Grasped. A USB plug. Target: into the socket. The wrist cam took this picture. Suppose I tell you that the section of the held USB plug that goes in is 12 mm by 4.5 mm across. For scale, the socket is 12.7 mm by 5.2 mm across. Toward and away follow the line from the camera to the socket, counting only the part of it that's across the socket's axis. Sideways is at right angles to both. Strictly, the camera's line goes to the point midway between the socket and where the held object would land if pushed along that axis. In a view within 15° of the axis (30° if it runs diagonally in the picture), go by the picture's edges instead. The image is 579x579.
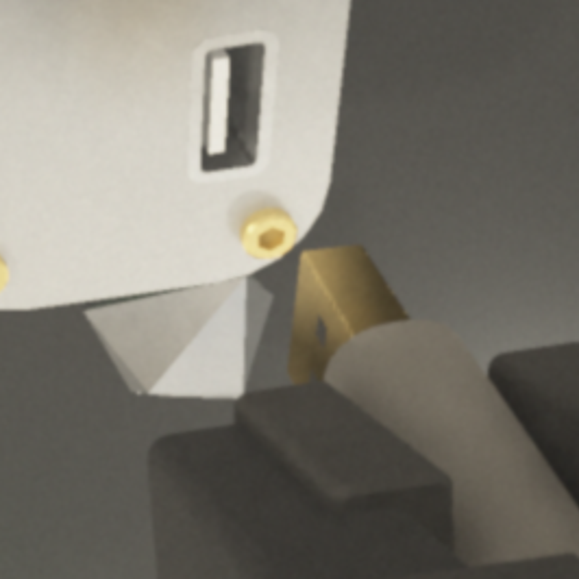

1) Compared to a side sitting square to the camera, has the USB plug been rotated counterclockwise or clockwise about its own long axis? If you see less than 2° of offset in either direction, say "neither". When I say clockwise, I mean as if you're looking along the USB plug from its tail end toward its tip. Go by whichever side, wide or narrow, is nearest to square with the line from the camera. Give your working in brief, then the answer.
Across its tip, its midline runs from (292, 313) to (352, 305)
Square to the camera, that would run from (294, 323) to (350, 295)
So it's rolled about 27° clockwise
Answer: Clockwise
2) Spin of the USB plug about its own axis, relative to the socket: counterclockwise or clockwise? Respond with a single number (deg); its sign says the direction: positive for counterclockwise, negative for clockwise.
-1
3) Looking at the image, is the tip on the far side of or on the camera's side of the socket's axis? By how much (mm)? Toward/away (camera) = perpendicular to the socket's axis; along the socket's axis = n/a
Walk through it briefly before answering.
Tip at (322, 309), socket at (231, 109)
Gap along the axis ≈ 24.9 mm
Pushed straight in, it lands at (229, 148)
Its miss has a component of 33.1 px away from the camera
Scale that way ≈ 8.98 px/mm
Offset = 33.1 / 8.98 = 3.7 mm
Answer: Far side, 3.7 mm
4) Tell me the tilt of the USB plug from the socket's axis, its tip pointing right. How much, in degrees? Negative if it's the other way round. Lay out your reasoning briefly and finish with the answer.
Tip at (322, 309)
20 mm back along its center line: (426, 490)
If it were straight, that would be at (426, 490)
The difference has a component of 0.0 px left
At about 16.42 px/mm, that's 0.0 / 16.42 = 0.0 mm
Its tail end leans asin(0.0 / 20) = 0° that way
Answer: 0
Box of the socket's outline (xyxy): [199, 40, 265, 173]
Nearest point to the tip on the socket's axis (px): (326, 266)
